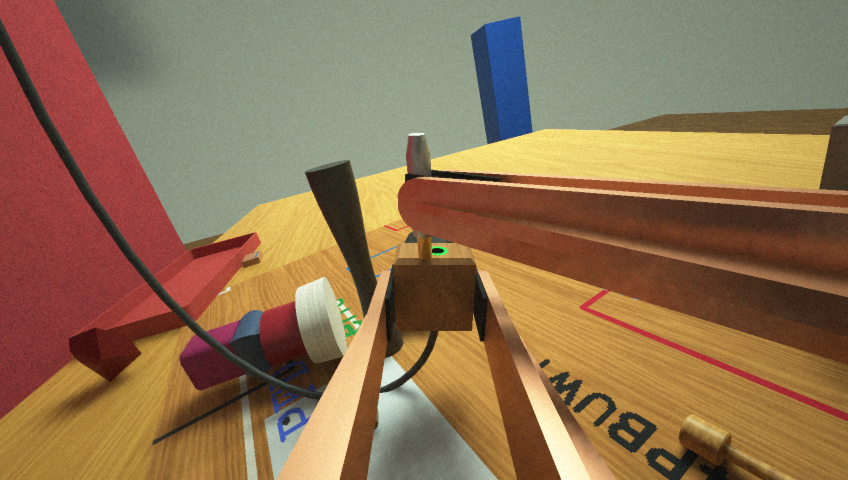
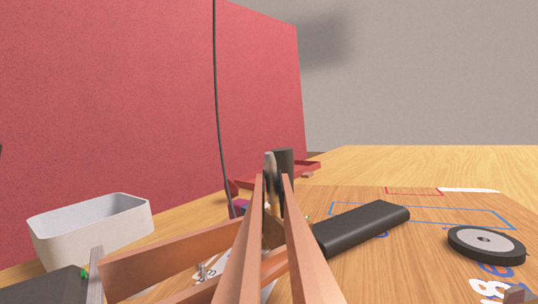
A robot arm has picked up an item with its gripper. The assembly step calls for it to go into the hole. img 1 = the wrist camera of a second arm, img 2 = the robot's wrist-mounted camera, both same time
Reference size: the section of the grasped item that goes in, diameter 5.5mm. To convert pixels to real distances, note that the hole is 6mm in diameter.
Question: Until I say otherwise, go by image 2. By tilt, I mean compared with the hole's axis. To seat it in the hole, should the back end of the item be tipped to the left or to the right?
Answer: right
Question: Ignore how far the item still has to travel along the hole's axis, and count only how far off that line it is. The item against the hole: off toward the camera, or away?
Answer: toward the camera
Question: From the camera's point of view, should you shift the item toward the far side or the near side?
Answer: The far side
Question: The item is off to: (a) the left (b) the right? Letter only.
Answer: a
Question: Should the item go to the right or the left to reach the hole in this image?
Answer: The right
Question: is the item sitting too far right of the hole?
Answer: no
